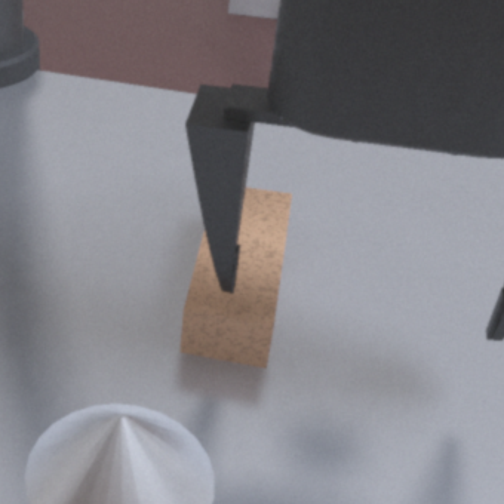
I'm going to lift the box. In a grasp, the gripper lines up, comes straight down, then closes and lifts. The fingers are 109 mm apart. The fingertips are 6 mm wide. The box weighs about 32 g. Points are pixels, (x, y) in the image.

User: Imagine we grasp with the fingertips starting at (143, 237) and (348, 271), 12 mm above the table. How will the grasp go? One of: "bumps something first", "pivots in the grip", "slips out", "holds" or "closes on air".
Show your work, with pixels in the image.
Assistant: Way in: clear.
The fingers overlap it by 16 mm from their tips.
Width at the pads: 41 mm
Once gripped, the pads press on it head-on.
Weight: about 32 g
Center of mass: (239, 267), 15 mm horizontally from the middle of where it's gripped
The pads can hold that.
Answer: holds
